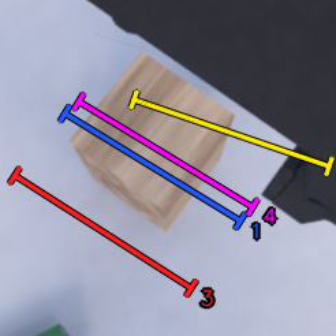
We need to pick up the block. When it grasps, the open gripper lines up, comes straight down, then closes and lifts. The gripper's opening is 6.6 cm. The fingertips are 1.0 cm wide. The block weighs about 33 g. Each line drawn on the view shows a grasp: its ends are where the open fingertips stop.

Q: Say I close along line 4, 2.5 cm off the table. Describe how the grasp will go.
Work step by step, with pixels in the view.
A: Open fingertips: [78, 101] and [252, 207]
Way in: clear.
The fingers overlap it by 2.5 cm from their tips.
Width at the pads: 3.2 cm
Once gripped, the pads press on it head-on.
Weight: about 33 g
Center of mass: [155, 150], 0.1 cm horizontally from the middle of where it's gripped
The pads can hold that.
Answer: It's held firmly, and lifts cleanly.
